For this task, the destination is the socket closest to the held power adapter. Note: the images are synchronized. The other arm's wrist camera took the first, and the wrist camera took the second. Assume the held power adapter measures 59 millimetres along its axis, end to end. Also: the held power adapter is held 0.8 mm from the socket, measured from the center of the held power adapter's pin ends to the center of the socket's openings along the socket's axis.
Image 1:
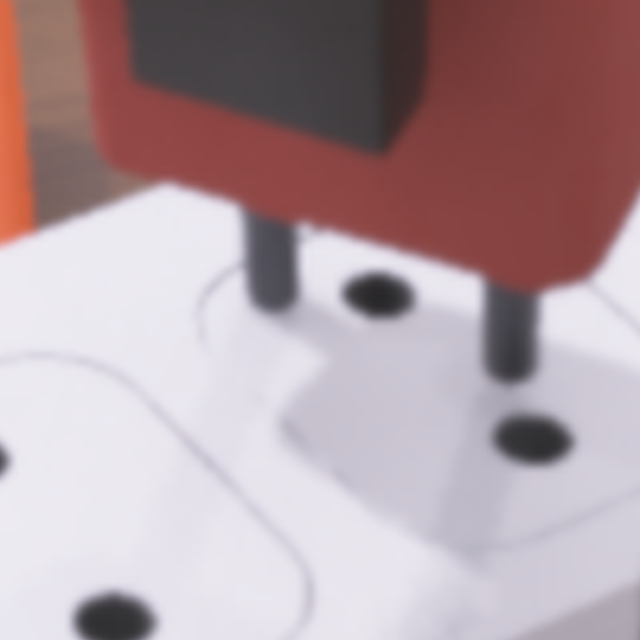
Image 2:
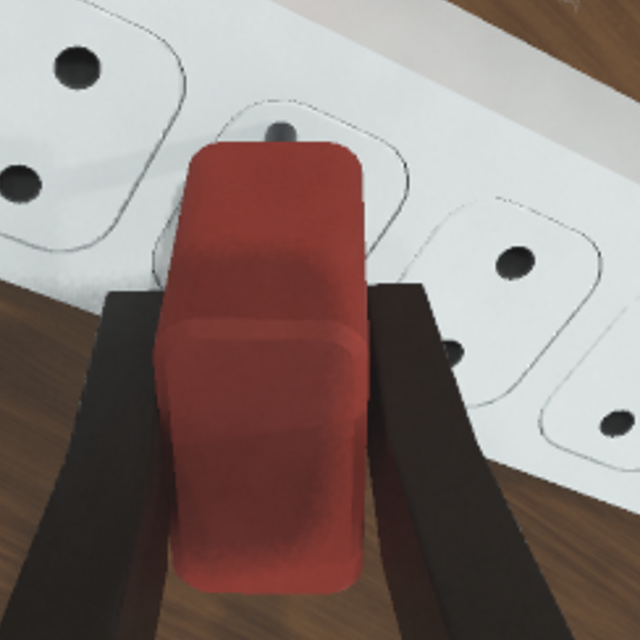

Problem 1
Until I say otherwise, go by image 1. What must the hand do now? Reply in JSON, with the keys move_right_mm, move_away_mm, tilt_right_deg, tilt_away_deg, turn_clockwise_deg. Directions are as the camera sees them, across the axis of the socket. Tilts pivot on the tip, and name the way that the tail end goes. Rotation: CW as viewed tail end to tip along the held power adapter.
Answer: {"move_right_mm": 4.8, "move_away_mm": -2.2, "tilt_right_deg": 5, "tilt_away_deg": 8, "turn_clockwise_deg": 31}
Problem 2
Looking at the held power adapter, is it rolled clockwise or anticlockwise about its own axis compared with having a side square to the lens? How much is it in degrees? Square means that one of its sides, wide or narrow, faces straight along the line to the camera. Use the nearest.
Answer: 25° clockwise
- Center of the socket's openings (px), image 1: (454, 365)
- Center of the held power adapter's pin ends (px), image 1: (391, 332)
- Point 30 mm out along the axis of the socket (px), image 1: (493, 20)
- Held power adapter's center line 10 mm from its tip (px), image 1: (388, 235)
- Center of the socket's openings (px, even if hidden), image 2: (279, 225)
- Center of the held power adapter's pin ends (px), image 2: (282, 196)
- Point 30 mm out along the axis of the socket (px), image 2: (308, 354)
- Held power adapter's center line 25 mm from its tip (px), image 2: (275, 295)
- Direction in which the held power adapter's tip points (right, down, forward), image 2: [0.04, -0.60, 0.80]
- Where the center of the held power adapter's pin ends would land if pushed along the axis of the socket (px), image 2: (281, 193)
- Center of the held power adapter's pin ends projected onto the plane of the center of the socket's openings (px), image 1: (390, 340)
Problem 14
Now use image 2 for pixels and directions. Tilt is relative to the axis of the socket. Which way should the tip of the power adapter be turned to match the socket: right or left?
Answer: Left
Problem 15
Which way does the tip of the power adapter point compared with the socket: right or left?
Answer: Right
